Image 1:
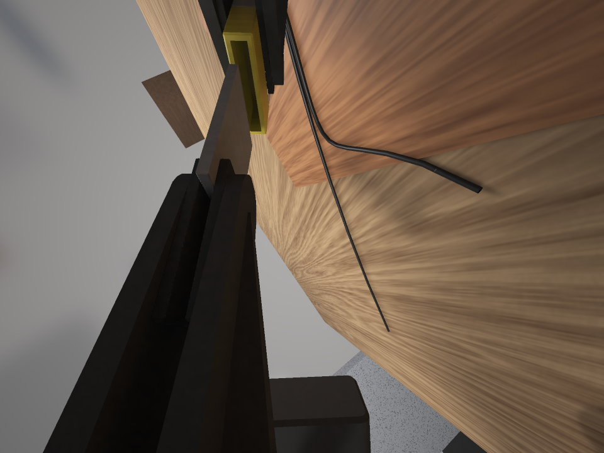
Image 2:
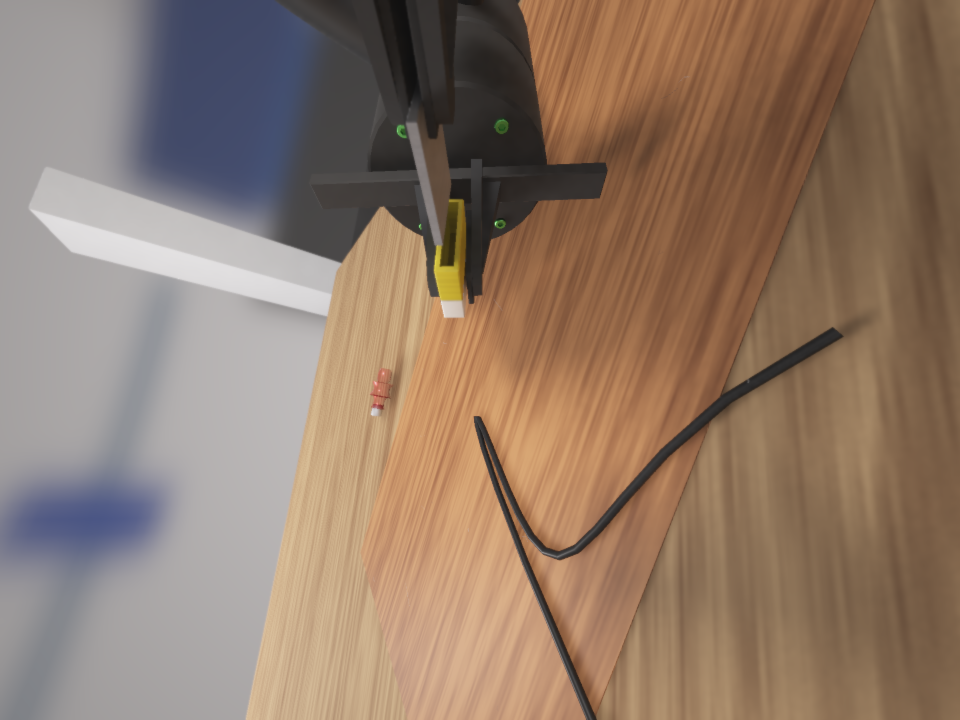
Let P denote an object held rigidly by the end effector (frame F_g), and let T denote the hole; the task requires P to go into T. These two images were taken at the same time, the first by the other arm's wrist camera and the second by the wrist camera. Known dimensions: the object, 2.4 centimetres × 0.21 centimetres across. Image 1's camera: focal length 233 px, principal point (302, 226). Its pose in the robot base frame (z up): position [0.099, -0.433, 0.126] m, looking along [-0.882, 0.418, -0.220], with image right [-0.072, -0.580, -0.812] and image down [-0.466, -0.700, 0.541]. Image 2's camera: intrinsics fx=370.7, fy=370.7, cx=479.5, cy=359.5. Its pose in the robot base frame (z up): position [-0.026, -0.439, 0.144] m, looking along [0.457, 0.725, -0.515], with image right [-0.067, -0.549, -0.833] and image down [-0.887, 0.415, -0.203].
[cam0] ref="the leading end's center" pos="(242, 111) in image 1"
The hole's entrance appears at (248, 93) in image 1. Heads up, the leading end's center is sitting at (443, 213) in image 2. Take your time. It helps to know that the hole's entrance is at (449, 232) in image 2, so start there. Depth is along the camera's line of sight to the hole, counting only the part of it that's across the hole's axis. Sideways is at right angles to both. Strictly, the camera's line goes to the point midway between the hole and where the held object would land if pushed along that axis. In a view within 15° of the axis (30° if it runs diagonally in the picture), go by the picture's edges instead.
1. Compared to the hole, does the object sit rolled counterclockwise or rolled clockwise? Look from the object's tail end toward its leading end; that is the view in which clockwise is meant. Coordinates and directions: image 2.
clockwise
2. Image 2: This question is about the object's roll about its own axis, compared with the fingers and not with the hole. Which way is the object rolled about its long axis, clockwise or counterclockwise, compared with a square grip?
clockwise
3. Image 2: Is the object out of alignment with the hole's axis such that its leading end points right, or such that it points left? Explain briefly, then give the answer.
Leading end at (443, 213)
30 mm back along its center line: (421, 96)
If it were straight, that would be at (425, 96)
The difference has a component of 3.8 px left
At about 4.86 px/mm, that's 3.8 / 4.86 = 0.8 mm
Its tail end leans asin(0.8 / 30) = 2° that way, so its leading end points right
So: right
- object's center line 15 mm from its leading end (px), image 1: (233, 151)
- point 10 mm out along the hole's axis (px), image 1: (244, 117)
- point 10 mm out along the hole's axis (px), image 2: (445, 204)
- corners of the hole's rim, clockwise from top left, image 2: (445, 202), (458, 201), (453, 266), (439, 266)
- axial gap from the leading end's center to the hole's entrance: 7.2 mm
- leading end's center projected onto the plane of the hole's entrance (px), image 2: (446, 233)
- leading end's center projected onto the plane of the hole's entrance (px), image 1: (245, 94)
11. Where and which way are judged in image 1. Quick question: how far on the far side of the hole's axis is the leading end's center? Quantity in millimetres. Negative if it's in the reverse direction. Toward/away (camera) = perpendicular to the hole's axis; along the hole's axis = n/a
0.6
